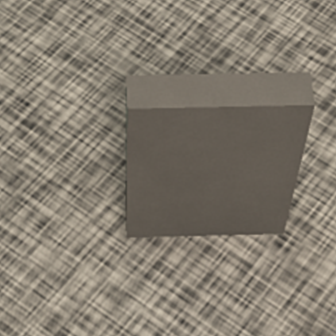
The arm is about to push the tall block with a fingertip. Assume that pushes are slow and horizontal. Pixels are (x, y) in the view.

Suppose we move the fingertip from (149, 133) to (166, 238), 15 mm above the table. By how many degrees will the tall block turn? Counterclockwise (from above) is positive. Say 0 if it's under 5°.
47
